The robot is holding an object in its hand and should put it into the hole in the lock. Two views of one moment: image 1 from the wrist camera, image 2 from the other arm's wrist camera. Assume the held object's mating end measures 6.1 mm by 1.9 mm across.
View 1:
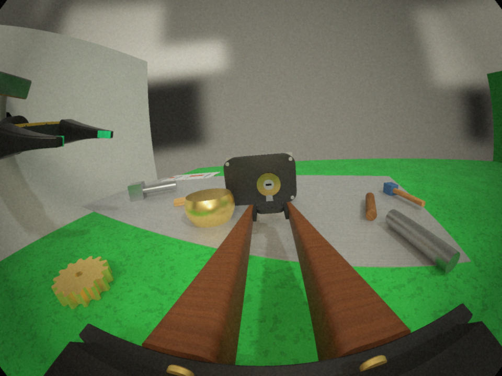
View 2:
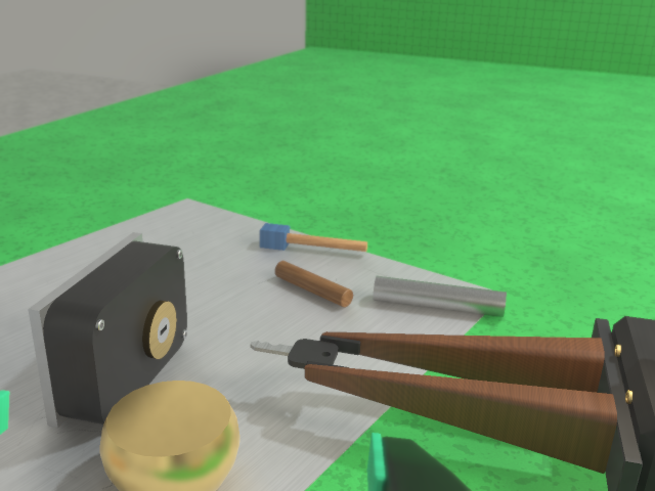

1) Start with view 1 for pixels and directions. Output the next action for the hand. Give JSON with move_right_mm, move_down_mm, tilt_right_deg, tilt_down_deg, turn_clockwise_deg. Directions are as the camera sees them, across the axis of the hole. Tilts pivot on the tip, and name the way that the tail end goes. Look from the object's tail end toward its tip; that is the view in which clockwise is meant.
{"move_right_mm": 0.1, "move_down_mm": 0.0, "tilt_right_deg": 0, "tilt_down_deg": 0, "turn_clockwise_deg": 0}
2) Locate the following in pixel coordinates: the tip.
(269, 195)
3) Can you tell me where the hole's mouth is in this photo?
(268, 184)
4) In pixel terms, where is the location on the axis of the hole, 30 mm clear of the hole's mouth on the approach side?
(269, 191)
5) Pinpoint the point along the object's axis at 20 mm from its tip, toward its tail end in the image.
(269, 202)
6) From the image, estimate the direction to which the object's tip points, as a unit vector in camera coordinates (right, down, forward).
[0.07, -0.25, 0.97]
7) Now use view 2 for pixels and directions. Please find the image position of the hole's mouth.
(163, 330)
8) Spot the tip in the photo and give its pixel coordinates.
(250, 344)
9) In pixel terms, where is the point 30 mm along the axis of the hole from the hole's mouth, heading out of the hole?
(223, 339)
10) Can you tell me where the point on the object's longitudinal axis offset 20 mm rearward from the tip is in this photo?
(292, 351)
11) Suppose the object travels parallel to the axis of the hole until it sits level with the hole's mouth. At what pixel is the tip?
(163, 330)
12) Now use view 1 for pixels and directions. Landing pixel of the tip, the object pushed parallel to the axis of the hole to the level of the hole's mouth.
(268, 184)
